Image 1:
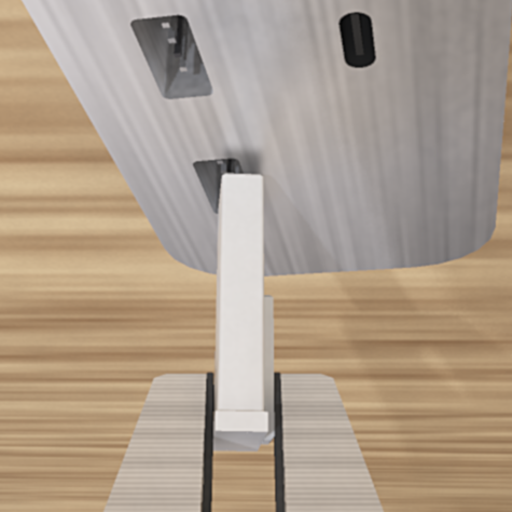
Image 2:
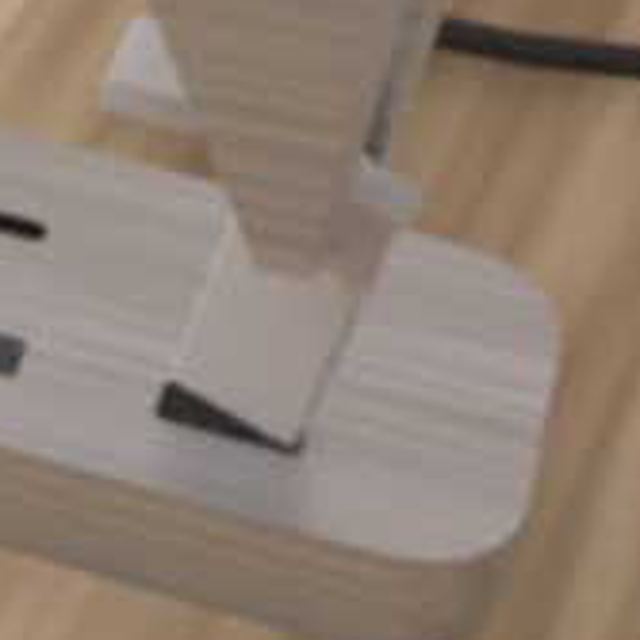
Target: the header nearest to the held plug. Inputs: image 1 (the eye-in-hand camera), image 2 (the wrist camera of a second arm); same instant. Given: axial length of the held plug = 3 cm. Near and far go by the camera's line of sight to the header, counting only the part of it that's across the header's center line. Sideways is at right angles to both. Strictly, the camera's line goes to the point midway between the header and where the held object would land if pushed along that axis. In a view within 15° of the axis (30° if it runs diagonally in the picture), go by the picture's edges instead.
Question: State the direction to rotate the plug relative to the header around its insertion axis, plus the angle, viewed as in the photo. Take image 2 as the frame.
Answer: counterclockwise, 14°
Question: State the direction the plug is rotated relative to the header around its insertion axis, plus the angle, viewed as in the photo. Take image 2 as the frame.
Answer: clockwise, 14°
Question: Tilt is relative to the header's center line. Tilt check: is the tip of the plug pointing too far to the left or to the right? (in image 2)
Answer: left
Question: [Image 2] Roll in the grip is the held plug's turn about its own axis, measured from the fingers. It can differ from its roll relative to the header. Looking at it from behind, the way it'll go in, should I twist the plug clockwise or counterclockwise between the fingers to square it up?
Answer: counterclockwise
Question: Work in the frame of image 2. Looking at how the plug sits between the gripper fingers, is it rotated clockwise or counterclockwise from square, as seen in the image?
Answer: Clockwise
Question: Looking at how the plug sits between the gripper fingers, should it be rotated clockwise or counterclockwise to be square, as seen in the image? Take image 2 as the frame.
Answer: Counterclockwise
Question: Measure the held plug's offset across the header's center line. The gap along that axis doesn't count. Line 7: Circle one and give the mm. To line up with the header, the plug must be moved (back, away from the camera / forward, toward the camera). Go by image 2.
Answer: Forward, toward the camera, 1.7 mm
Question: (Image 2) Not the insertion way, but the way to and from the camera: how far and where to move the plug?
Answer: 1.7 mm closer to the camera
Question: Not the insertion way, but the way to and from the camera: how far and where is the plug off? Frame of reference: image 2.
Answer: 1.7 mm too far from the camera
